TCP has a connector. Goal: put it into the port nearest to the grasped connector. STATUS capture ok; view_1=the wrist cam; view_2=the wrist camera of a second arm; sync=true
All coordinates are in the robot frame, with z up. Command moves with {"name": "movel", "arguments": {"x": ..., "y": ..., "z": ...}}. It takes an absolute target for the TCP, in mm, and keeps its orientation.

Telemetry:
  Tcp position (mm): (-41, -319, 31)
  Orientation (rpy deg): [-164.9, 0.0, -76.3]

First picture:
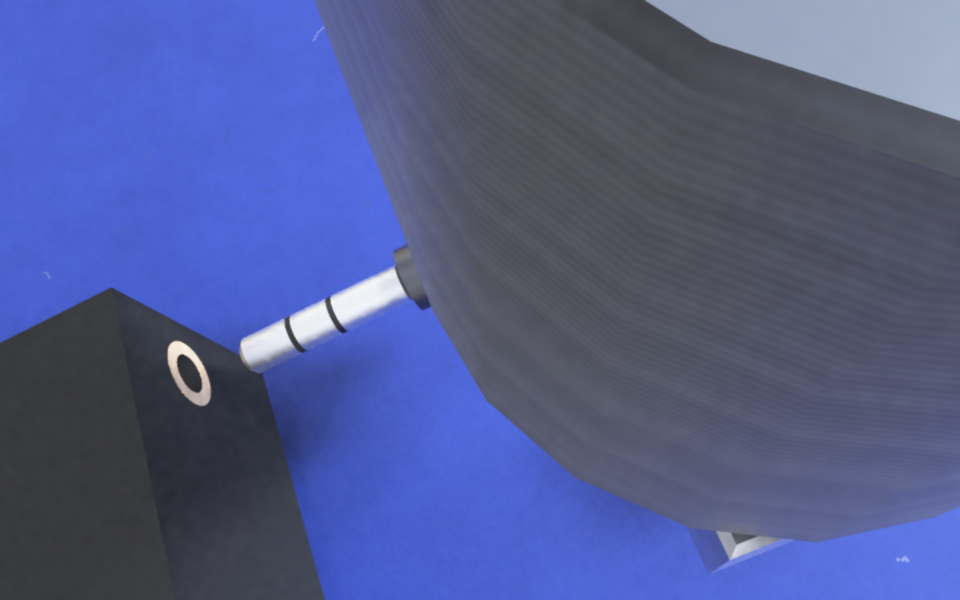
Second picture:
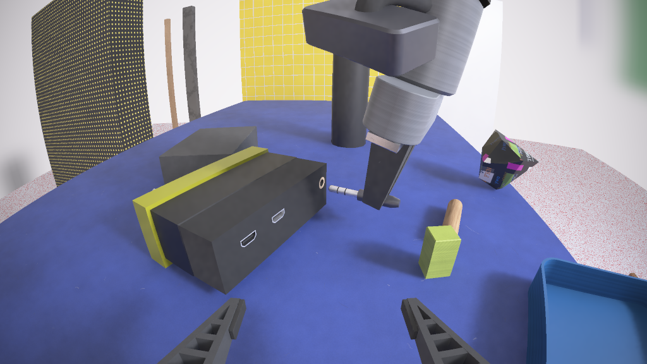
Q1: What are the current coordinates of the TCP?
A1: (-41, -319, 31)
